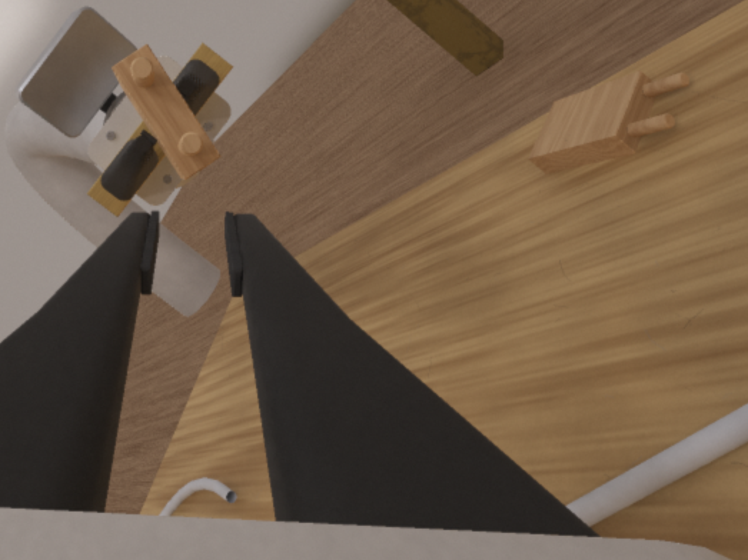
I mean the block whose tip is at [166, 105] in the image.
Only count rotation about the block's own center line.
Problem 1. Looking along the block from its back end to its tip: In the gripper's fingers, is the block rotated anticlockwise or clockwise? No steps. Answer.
anticlockwise
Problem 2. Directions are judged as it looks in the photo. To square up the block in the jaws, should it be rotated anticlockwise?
yes
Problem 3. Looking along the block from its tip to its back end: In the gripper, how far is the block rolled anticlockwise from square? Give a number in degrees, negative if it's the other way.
-19
